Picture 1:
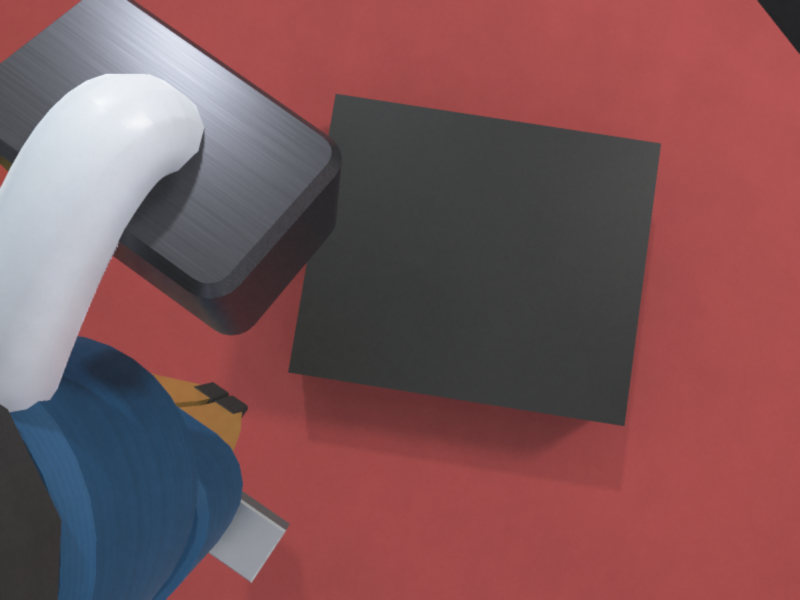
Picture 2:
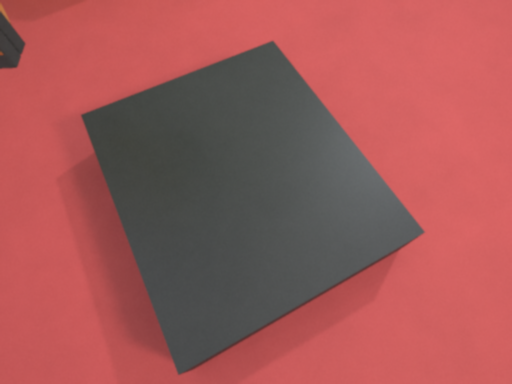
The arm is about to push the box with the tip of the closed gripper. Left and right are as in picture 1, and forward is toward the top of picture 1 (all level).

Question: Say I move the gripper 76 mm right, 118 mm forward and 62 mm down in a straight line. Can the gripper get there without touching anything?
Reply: No
